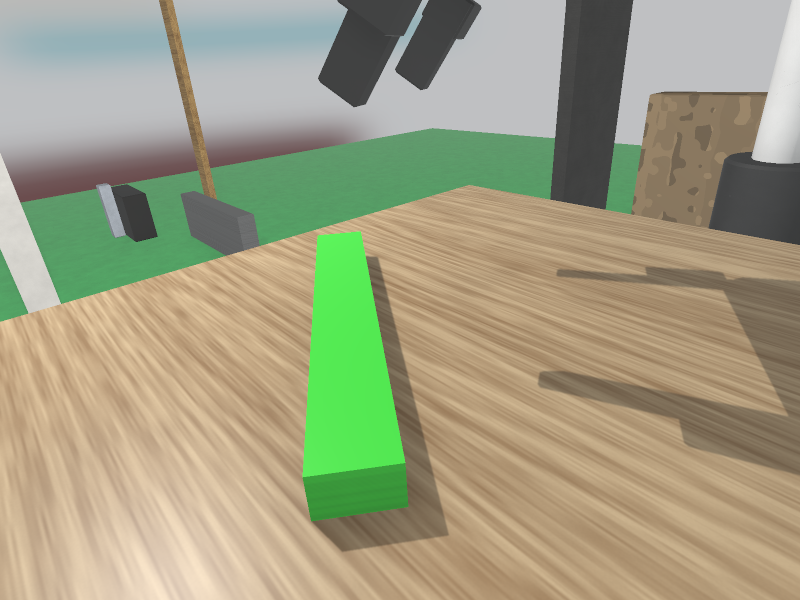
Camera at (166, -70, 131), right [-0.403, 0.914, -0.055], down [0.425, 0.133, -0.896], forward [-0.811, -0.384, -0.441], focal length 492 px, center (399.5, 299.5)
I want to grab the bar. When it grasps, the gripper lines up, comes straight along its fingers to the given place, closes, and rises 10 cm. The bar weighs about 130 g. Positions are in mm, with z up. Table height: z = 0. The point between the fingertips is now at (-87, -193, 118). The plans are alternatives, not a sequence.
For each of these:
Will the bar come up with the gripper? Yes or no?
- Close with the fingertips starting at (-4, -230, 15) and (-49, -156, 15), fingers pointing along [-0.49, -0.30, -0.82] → Yes
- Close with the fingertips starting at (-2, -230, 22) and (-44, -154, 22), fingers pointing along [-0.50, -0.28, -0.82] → Yes
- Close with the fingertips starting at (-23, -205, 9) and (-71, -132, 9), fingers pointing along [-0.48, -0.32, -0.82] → No
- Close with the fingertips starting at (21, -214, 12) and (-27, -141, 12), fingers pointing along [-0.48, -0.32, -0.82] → Yes
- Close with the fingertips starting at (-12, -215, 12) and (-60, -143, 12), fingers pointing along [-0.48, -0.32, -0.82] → Yes
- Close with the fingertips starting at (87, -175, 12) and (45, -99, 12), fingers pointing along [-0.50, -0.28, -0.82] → Yes
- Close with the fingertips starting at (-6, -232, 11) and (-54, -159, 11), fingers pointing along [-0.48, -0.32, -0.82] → Yes
